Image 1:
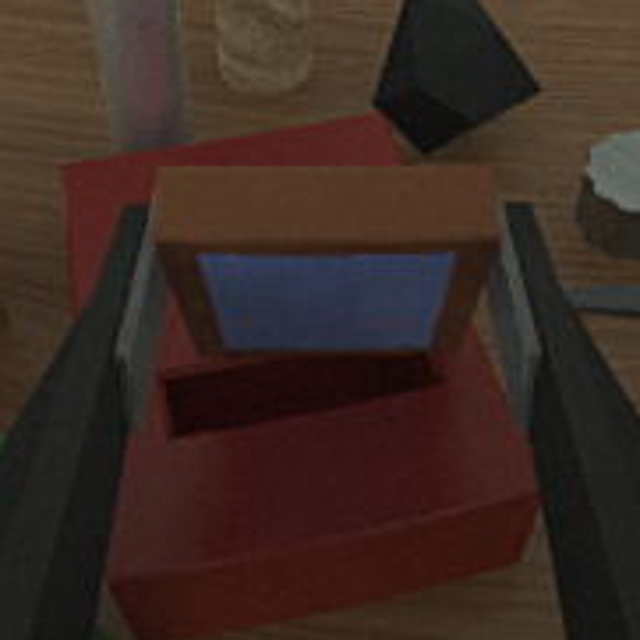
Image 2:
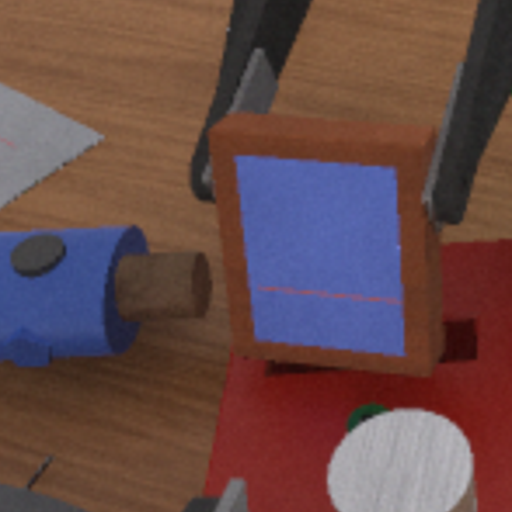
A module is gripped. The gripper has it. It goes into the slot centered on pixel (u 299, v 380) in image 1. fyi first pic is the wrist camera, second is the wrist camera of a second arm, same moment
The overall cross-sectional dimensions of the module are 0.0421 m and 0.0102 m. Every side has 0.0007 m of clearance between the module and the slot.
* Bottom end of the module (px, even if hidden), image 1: (327, 327)
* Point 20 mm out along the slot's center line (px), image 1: (294, 308)
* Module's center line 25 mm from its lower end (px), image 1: (327, 276)
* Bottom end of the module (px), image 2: (340, 355)
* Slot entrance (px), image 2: (375, 342)
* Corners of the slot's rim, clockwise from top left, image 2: (276, 329), (475, 315), (476, 356), (270, 372)
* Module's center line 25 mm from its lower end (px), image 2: (331, 249)
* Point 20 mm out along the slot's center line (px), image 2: (361, 280)
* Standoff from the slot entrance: 4.4 mm
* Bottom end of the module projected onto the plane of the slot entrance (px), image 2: (343, 368)
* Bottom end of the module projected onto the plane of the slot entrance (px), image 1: (328, 342)
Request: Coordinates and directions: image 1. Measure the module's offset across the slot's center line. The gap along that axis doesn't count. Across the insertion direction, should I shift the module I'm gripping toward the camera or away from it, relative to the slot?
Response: I should shift it toward the camera.
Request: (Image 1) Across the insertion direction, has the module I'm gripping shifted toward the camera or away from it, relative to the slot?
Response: It has shifted away from the camera.
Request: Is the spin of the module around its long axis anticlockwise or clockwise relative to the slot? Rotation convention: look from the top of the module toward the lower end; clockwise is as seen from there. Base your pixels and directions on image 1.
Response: Clockwise
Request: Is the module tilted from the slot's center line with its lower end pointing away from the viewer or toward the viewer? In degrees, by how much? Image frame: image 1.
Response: 18 degrees away
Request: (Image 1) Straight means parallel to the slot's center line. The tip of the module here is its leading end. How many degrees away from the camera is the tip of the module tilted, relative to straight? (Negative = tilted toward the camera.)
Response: 18°
